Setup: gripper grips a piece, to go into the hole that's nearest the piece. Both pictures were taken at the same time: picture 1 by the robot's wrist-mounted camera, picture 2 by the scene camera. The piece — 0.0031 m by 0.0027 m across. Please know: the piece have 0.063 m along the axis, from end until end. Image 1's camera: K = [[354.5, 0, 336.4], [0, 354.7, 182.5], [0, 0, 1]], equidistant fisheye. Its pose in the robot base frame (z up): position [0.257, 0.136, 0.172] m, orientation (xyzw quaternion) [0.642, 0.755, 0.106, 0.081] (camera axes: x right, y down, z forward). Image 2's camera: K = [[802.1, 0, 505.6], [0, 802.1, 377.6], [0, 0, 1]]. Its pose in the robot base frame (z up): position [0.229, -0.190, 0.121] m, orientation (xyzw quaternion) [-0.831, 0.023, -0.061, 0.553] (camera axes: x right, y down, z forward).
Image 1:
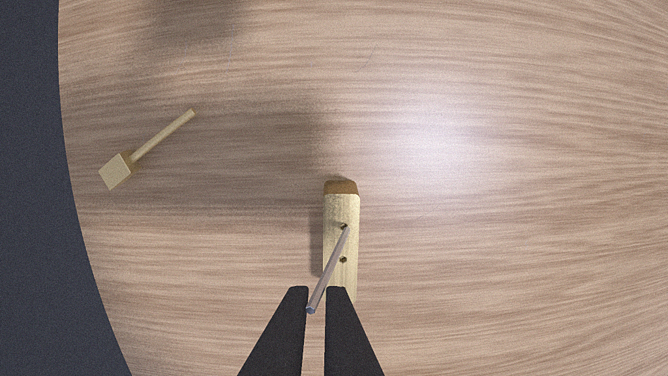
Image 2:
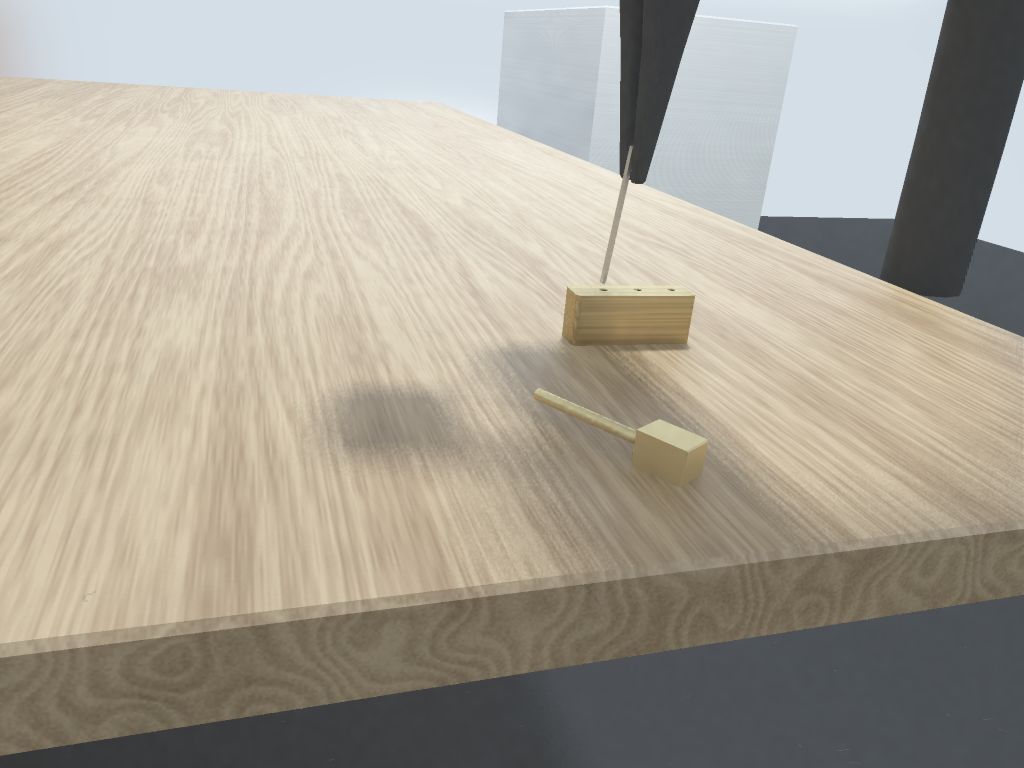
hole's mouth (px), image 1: (343, 227)
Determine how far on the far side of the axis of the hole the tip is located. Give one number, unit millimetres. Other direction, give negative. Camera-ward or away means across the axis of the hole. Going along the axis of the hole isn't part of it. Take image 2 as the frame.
1.4
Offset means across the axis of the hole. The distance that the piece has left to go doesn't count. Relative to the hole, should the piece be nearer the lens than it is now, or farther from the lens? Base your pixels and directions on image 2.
Nearer
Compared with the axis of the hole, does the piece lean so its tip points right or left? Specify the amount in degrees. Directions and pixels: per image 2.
left, 5°
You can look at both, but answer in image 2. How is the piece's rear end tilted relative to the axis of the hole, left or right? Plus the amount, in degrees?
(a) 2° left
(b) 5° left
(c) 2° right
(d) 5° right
d
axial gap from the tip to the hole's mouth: 2.9 mm
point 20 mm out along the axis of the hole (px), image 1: (345, 246)
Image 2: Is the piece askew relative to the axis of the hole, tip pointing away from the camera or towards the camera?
away
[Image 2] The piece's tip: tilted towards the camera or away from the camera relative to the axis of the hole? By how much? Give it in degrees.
away, 11°
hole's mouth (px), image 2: (603, 289)
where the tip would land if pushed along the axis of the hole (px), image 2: (601, 288)
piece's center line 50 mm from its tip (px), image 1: (320, 288)
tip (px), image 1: (347, 229)
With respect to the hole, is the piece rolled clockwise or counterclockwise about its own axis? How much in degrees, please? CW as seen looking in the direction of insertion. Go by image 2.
Hard to tell from this view: somewhere between 31° clockwise and 4° counterclockwise. I'd look again from closer, or from another side.
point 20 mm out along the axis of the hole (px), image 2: (609, 245)
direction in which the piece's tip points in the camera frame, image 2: [-0.13, 0.82, 0.56]
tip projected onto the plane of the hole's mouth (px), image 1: (347, 226)
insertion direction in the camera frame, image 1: [-0.01, -0.26, 0.96]
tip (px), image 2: (602, 282)
